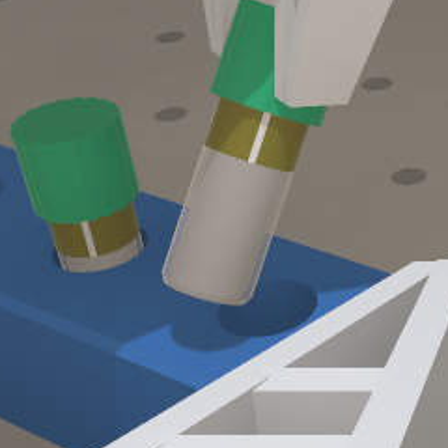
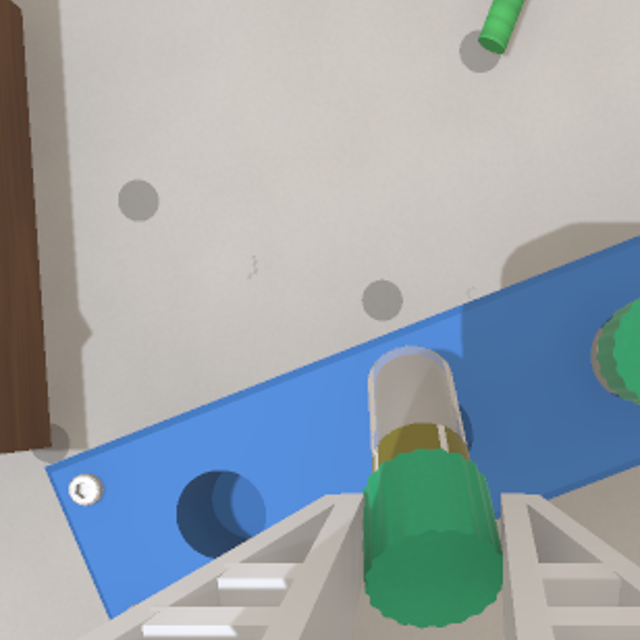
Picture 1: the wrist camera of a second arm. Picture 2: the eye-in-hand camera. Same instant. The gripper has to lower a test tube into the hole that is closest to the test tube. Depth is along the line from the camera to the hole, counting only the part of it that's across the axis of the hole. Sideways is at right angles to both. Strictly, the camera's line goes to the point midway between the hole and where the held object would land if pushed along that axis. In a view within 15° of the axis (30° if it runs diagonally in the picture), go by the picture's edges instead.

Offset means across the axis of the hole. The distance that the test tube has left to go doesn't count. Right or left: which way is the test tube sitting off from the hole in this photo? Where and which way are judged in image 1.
left
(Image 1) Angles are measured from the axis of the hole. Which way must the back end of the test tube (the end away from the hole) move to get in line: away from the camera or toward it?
Toward it
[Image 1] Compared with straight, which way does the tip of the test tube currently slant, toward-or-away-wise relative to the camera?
Toward the camera
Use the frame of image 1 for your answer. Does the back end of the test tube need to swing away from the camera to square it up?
No
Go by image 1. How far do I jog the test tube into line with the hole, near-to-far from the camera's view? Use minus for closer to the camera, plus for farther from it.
+4 mm
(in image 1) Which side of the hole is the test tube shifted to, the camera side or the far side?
The camera side, 4 mm.
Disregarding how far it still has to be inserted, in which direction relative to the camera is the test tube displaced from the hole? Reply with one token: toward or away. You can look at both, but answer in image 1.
toward
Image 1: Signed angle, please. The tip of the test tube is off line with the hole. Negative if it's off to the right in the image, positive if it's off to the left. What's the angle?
29°
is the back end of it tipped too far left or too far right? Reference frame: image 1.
right
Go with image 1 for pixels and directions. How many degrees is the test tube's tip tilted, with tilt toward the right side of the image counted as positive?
-29°
